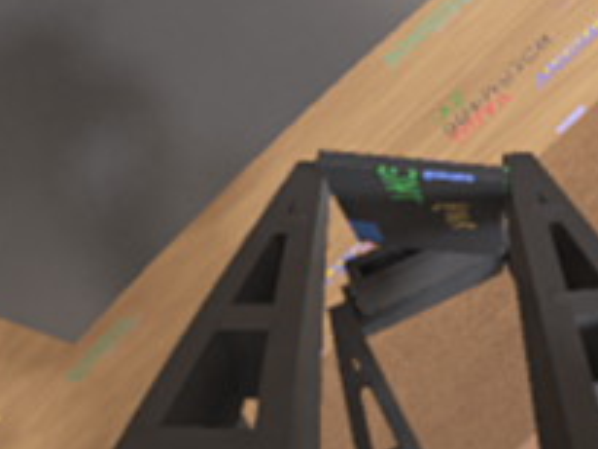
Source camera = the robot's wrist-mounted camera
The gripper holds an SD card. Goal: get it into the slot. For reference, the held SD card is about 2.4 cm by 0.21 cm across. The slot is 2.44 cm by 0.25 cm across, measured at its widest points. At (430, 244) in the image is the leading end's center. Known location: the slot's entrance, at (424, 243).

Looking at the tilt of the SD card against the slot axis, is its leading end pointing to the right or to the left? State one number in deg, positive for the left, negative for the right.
-5
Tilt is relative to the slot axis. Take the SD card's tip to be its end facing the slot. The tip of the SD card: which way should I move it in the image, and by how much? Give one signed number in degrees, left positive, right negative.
5°
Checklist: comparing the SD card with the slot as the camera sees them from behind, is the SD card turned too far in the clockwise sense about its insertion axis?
Yes
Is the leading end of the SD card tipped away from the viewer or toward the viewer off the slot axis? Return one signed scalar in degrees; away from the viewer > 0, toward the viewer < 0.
5
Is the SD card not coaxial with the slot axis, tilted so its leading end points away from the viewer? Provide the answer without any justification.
Yes
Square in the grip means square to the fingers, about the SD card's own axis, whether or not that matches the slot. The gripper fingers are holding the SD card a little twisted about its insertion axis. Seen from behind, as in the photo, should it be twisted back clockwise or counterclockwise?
Counterclockwise
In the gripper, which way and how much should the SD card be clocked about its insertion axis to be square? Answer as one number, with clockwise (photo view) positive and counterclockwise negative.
-10°
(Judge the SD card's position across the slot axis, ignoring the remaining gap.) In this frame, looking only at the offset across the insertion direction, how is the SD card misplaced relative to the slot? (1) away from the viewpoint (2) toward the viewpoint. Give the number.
2
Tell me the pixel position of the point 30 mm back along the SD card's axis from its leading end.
(410, 170)
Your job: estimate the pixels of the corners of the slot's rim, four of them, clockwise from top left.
(356, 266), (482, 209), (489, 220), (362, 278)
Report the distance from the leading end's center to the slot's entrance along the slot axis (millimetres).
4.1 mm
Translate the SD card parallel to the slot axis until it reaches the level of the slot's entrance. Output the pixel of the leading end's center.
(430, 254)
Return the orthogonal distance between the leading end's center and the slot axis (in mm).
2.2 mm
